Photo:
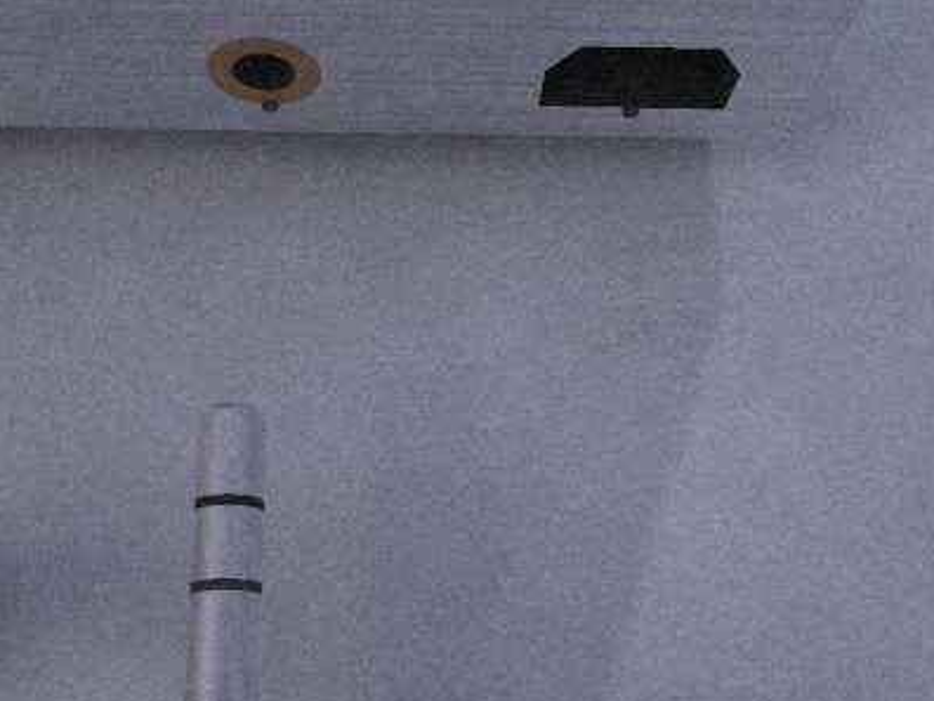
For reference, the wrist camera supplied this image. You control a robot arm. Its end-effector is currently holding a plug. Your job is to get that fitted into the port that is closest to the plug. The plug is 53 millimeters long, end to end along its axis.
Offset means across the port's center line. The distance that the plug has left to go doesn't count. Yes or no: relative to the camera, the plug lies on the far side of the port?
No
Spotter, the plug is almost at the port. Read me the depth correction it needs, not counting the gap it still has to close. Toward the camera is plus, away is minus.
-1.5 mm
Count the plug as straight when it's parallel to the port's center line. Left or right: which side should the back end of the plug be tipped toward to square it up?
Left
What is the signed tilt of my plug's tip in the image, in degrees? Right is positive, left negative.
-2.2°
